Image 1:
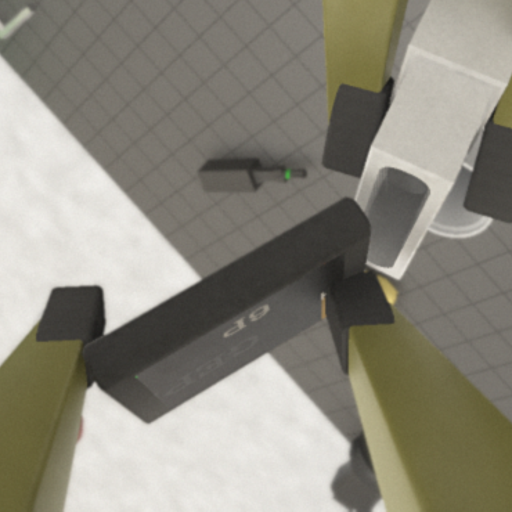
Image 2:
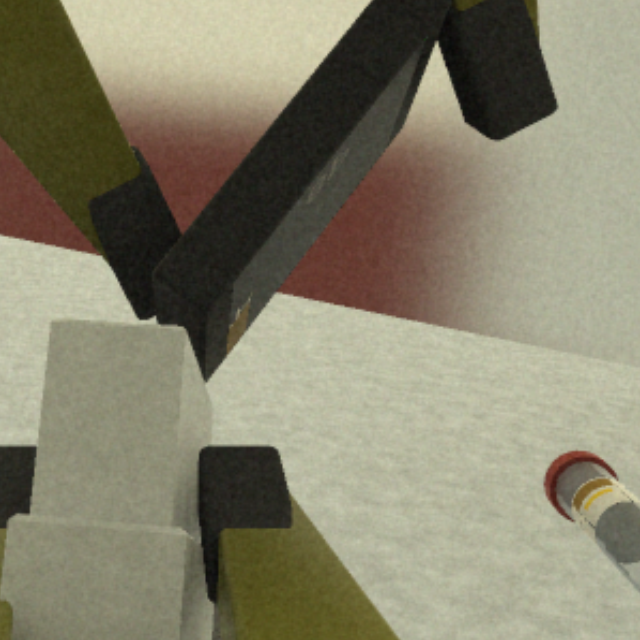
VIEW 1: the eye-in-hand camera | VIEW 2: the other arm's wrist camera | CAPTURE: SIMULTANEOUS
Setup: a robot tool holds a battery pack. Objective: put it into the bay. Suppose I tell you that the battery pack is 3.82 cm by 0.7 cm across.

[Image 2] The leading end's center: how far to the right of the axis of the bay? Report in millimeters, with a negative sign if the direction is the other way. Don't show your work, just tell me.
3.4
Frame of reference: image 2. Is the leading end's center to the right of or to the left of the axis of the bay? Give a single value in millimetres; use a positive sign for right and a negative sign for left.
3.4
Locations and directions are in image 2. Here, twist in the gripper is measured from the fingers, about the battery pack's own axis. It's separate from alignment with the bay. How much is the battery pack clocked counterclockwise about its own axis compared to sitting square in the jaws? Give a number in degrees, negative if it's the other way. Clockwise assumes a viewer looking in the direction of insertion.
12.8
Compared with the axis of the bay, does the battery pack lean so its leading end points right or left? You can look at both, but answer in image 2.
Left
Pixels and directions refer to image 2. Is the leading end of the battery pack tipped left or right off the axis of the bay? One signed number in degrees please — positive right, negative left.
-33.2
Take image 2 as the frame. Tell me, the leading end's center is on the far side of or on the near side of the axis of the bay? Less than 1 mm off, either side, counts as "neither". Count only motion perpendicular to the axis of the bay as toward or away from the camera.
Far side
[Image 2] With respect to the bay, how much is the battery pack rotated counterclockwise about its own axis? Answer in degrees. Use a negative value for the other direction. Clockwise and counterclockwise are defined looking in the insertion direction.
3.2
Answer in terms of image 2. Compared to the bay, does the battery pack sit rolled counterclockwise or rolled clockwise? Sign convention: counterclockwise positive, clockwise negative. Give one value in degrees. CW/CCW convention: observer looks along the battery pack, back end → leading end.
3.2
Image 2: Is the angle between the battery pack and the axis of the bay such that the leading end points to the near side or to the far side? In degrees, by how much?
0.8° to the near side
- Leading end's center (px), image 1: (356, 250)
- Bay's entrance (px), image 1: (386, 223)
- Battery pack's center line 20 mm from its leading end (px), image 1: (253, 310)
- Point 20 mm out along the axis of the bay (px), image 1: (337, 332)
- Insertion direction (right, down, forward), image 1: [0.47, -0.77, 0.44]
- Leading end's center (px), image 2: (177, 339)
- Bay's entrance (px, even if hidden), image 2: (144, 367)
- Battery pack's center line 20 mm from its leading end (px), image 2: (282, 206)
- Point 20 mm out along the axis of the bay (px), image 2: (159, 191)
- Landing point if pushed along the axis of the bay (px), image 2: (174, 378)
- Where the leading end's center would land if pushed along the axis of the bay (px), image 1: (366, 228)
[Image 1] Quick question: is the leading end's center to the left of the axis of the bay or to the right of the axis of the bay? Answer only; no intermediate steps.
Left
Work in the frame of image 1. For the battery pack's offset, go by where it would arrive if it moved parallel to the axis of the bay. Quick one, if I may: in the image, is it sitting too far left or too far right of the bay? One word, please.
left
